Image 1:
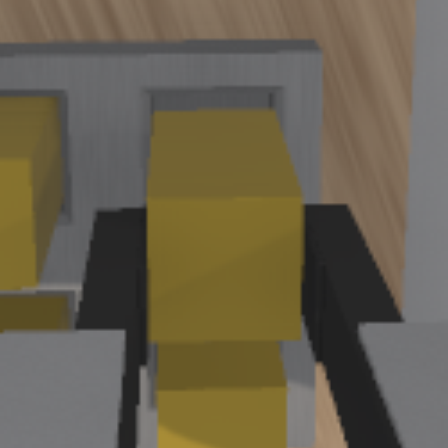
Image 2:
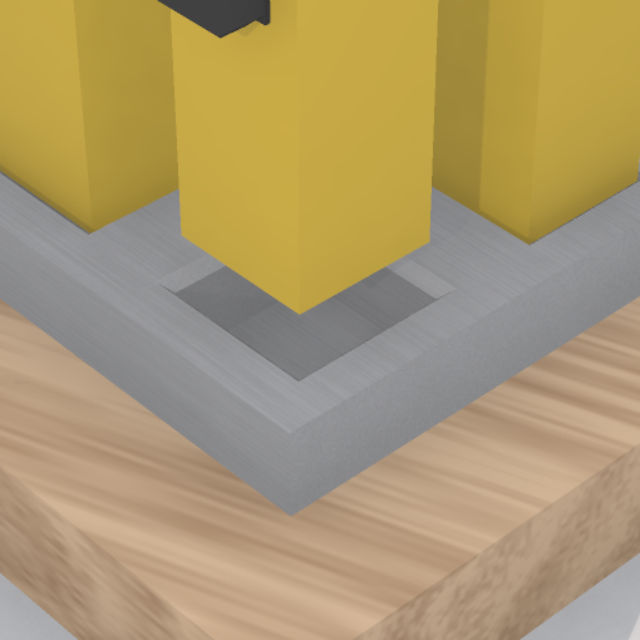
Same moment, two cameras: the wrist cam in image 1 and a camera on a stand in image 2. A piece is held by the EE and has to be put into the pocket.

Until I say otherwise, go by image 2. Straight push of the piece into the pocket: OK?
Yes. It's lined up and straight, so push it straight in.
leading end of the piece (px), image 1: (214, 167)
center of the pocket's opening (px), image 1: (213, 156)
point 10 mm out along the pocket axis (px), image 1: (214, 169)
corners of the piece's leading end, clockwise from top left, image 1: (153, 110), (274, 109), (273, 222), (156, 224)
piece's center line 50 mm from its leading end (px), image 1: (223, 258)
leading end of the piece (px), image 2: (305, 238)
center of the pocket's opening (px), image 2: (305, 285)
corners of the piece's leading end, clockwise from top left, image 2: (181, 235), (311, 168), (429, 242), (299, 315)
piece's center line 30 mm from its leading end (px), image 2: (304, 58)
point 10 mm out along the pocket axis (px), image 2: (305, 229)
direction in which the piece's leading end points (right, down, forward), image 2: [-0.03, 0.77, 0.63]
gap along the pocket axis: 8.3 mm
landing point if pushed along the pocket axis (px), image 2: (305, 285)
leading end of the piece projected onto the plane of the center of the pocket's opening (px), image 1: (213, 155)
